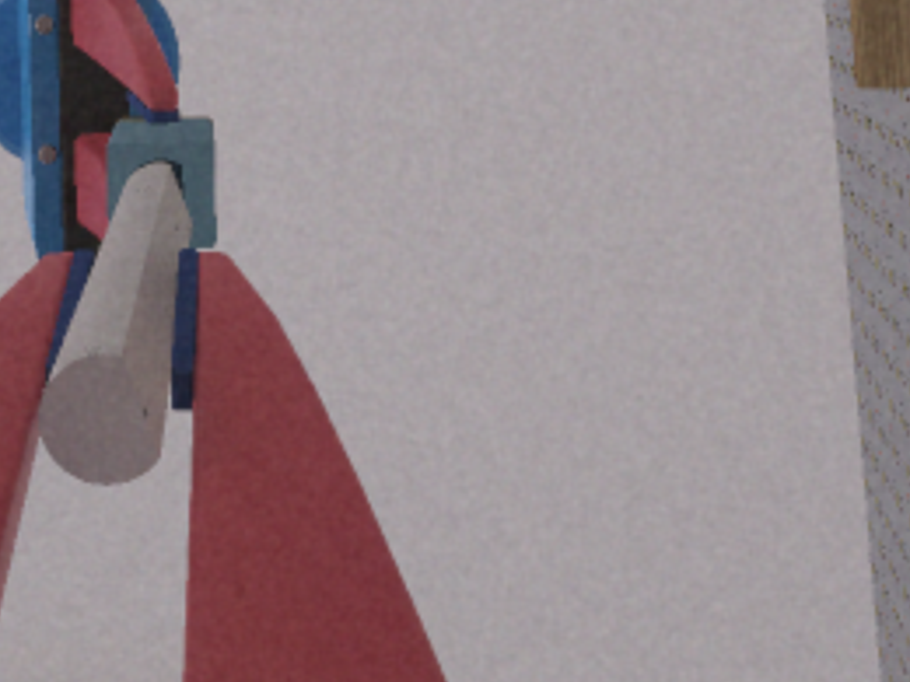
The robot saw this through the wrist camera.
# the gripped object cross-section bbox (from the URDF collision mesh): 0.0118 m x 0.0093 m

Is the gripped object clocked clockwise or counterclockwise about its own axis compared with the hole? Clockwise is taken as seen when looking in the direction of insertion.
counterclockwise
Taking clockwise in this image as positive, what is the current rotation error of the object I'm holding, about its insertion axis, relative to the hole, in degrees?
-20°
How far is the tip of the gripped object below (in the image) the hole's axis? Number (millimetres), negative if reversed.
-2
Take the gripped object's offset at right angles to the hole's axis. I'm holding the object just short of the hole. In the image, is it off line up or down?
up
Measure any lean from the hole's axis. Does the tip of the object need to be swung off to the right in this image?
No.
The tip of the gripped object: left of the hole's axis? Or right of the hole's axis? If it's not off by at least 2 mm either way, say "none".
none
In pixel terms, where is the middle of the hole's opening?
[161, 196]
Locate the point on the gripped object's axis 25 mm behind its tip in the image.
[148, 249]
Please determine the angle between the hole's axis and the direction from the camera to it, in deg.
14
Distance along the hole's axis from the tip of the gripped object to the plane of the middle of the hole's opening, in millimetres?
Can't tell exactly from nearly end-on: roughly 9 to 29 mm. A look from the side would help.
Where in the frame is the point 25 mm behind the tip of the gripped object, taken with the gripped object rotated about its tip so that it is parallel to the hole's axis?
[154, 248]
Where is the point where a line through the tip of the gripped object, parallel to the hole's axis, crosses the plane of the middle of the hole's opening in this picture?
[162, 182]
